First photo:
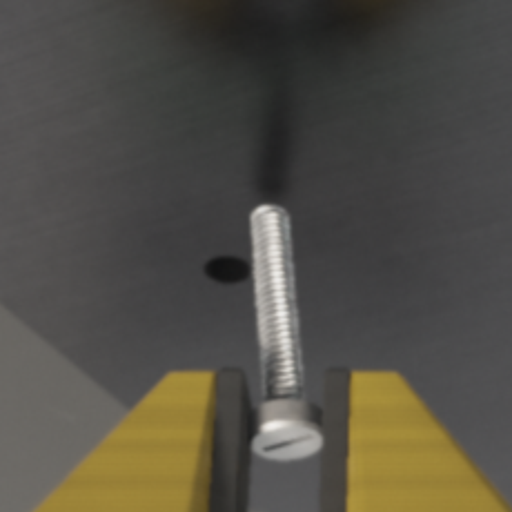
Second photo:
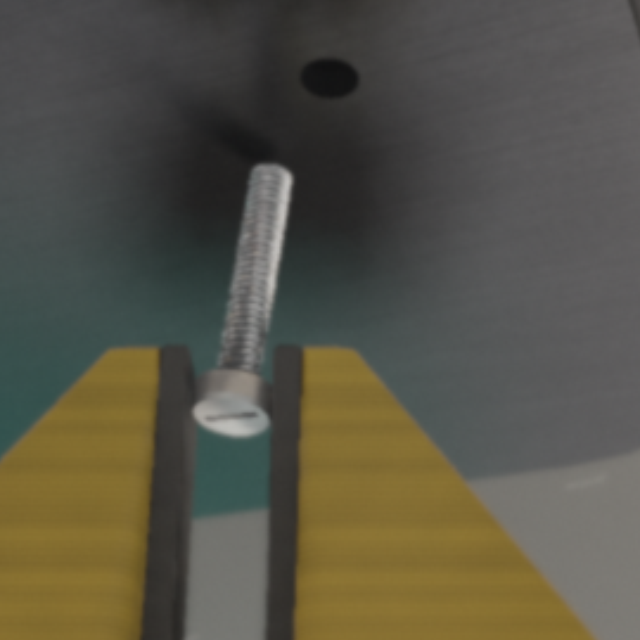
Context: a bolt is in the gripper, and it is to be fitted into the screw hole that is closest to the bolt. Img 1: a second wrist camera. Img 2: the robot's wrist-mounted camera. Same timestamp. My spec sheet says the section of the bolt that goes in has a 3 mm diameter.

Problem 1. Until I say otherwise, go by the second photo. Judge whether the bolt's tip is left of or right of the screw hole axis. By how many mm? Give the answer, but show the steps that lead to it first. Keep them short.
Tip at (271, 175), screw hole at (329, 78)
Gap along the axis ≈ 1.4 mm
Pushed straight in, it lands at (272, 160)
Its miss has a component of 51.7 px left
Scale that way ≈ 14.09 px/mm
Offset = 51.7 / 14.09 = 3.7 mm
Final answer: left, 3.7 mm
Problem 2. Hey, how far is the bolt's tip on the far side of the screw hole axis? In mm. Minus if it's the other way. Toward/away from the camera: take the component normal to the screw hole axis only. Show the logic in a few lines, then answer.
The second photo: tip at (271, 175), screw hole at (329, 78)
The first photo: tip at (269, 216), screw hole at (227, 269)
Let g be the gap along the axis, d the offset away from the second photo's camera, and s the offset to the right in the second photo
s ≈ -3.7 mm
In the second photo it looks 7.1 mm out along the axis: 0.75 g + 0.66 d + 0.02 s = 7.1
In the first photo it looks -4.3 mm out along the axis: 0.82 g - 0.57 d + 0.03 s = -4.3
Solving: g = 1.4 mm, d = 9.3 mm
Final answer: 9.3
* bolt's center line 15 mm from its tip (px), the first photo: (282, 380)
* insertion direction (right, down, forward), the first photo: [-0.03, -0.90, 0.44]
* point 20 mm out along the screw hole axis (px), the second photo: (316, 328)
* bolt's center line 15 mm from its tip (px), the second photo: (242, 350)
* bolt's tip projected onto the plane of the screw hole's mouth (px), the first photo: (269, 202)
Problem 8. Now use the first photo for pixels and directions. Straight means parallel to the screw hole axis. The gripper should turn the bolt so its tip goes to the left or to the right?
So the tip goes to the right.
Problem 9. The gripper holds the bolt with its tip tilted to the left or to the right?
The tip is tilted to the left.
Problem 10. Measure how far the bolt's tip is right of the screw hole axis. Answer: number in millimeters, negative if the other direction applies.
3.3
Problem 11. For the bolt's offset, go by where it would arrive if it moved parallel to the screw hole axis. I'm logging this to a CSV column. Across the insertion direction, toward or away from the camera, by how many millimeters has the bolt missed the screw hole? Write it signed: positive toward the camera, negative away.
9.4
